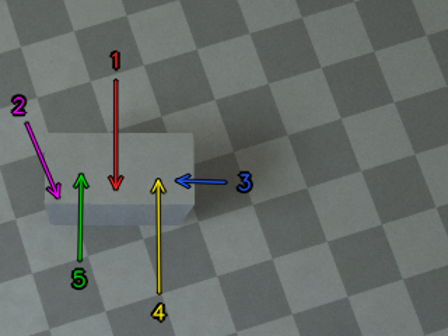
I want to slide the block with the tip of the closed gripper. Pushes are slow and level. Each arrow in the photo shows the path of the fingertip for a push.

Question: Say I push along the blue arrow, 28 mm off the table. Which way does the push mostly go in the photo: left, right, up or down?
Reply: left

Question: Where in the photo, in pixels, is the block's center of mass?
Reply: (116, 182)

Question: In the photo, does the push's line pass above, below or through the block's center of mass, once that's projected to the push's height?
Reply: Through it

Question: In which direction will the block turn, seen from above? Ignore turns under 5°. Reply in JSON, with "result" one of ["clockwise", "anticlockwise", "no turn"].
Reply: {"result": "no turn"}
